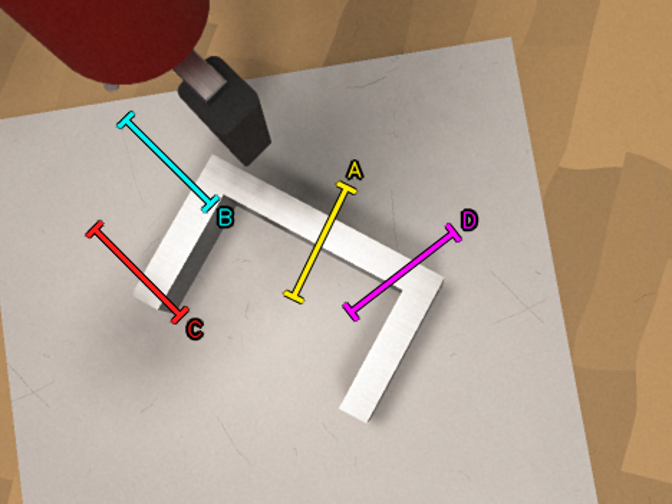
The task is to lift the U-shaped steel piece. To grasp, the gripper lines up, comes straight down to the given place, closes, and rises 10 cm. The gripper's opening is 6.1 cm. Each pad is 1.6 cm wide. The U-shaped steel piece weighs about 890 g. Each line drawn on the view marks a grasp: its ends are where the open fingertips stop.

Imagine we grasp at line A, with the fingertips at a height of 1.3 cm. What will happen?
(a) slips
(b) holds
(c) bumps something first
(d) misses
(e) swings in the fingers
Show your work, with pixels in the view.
Open fingertips: (293, 296) and (346, 187)
Way in: clear.
The fingers overlap it by 1.8 cm from their tips.
Width at the pads: 1.4 cm
Once gripped, the pads press on it head-on.
Weight: about 890 g
Center of mass: (304, 267), 1.9 cm horizontally from the middle of where it's gripped
The pads can hold that.
Answer: b
